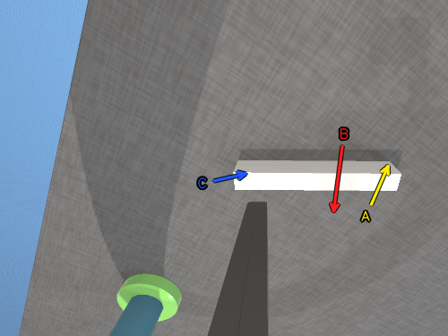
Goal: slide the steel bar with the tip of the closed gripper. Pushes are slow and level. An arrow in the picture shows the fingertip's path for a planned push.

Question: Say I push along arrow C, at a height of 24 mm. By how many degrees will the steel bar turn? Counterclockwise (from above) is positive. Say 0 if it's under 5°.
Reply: 0
